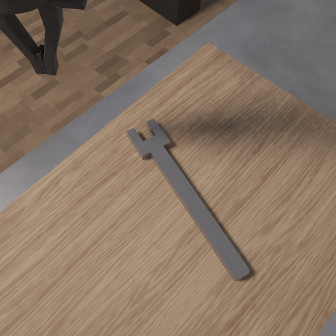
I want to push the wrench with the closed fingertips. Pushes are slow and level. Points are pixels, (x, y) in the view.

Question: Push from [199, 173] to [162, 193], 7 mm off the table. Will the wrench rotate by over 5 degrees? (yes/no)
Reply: yes
